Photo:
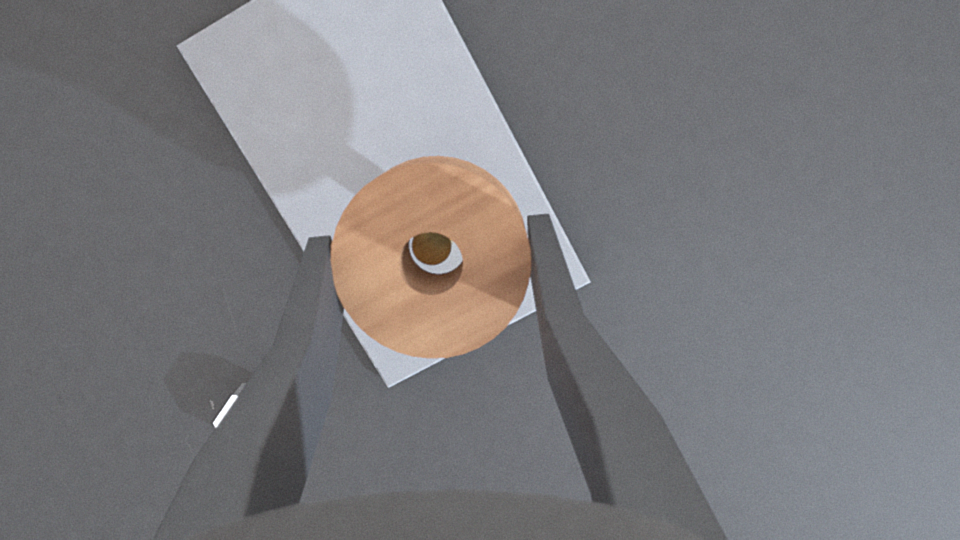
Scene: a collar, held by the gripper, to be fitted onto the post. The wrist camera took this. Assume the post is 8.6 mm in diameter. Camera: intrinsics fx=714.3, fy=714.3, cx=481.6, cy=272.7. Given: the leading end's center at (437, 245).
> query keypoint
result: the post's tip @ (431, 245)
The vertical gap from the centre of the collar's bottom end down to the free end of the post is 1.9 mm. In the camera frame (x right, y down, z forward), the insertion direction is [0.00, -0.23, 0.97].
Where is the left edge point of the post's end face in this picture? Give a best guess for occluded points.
(411, 246)
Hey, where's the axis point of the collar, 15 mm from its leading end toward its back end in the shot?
(431, 261)
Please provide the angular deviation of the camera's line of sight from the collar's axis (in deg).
12°
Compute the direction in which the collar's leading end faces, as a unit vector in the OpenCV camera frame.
[0.02, -0.23, 0.97]
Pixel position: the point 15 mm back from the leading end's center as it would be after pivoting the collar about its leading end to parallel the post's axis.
(433, 260)
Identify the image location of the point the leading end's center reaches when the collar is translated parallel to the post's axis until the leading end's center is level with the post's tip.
(438, 243)
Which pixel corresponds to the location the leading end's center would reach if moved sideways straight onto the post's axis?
(431, 247)
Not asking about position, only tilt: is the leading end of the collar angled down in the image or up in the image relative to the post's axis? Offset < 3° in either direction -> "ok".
ok
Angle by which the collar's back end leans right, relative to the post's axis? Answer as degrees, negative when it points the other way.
-1
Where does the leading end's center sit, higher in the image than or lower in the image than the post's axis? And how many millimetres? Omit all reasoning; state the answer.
Higher, 0.4 mm
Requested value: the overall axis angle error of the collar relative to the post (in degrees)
1°
